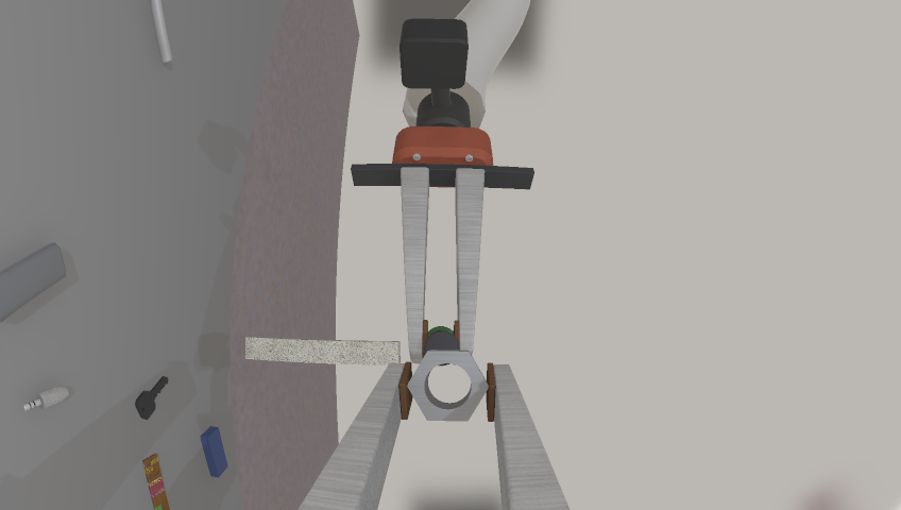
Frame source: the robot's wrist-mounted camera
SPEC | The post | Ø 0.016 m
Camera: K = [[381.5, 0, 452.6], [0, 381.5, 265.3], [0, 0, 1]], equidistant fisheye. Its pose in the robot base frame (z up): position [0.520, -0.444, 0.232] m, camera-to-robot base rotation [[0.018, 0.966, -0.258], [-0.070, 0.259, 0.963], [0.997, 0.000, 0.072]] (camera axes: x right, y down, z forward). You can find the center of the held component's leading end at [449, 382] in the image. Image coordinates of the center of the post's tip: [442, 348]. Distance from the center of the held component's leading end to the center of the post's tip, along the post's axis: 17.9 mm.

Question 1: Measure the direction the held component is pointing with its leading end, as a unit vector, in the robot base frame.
[-0.08, 0.99, 0.11]
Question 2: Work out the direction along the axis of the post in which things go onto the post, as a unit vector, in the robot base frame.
[-0.10, 0.99, 0.03]
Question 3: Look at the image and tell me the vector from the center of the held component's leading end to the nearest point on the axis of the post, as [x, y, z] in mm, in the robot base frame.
[-12.4, -1.2, -2.5]
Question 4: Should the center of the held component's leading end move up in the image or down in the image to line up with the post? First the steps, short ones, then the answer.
Leading end at [449, 382], post at [442, 348]
Gap along the axis ≈ 17.9 mm
Pushed straight on, it lands at [448, 376]
Its miss has a component of 28.0 px down in the image
Scale that way ≈ 2.25 px/mm
Offset = 28.0 / 2.25 = 12.4 mm
Answer: Up
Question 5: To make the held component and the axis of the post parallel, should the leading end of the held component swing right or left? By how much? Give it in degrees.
Left, 5 degrees
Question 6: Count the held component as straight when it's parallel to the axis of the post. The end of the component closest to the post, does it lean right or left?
It leans right.
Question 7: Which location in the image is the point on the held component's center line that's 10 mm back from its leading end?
[448, 385]
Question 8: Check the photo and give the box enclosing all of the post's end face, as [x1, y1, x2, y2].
[425, 332, 458, 364]
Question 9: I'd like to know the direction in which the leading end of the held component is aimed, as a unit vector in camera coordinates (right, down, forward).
[0.04, 0.18, 0.98]
